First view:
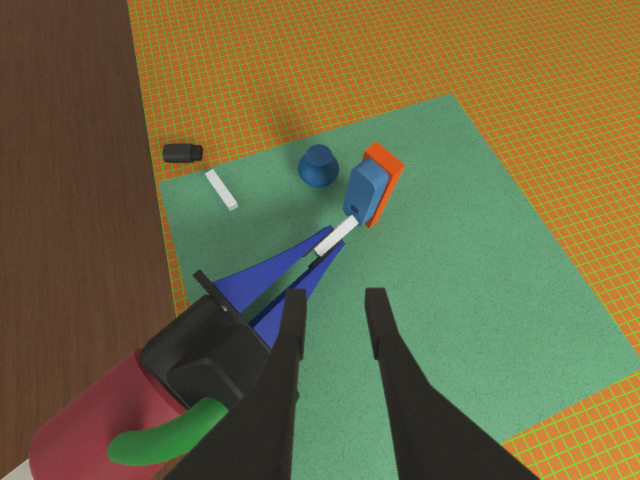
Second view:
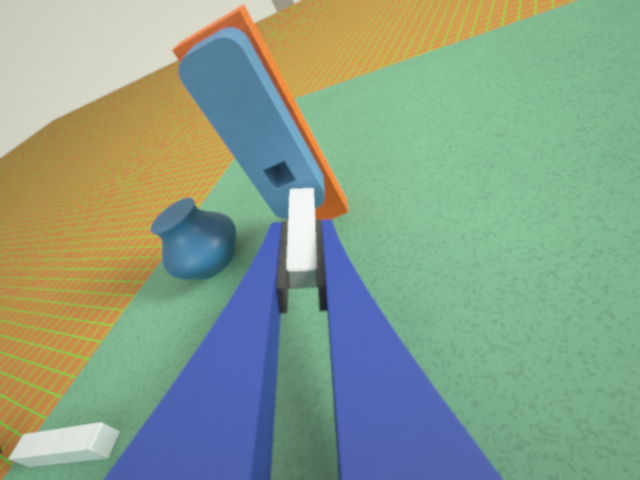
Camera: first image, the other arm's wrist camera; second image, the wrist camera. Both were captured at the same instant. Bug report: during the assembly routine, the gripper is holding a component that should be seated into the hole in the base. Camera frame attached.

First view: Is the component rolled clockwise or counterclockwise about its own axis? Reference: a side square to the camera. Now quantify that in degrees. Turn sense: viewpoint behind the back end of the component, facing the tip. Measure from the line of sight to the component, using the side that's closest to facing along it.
Unclear from this view: somewhere between 31° clockwise and 14° counterclockwise. A closer look or another angle would help.

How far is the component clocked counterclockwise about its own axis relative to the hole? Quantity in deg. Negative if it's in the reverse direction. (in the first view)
-24

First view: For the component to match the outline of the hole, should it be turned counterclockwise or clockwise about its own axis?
counterclockwise

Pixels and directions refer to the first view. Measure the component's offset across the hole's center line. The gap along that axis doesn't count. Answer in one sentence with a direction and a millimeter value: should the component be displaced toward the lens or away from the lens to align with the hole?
It should be displaced 10.3 mm toward the lens.

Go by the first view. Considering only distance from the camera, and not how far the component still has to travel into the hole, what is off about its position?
It is too far from the camera
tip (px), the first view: (353, 219)
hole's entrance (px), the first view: (353, 209)
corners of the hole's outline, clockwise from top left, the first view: (350, 202), (358, 210), (356, 215), (348, 208)
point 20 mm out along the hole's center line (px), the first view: (335, 224)
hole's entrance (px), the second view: (279, 175)
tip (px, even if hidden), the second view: (302, 197)
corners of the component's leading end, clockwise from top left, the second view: (291, 189), (311, 188), (312, 205), (293, 206)
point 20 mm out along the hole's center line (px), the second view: (277, 207)
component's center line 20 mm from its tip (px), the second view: (302, 230)
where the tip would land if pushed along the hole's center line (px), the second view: (302, 195)
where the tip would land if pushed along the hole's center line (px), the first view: (354, 218)
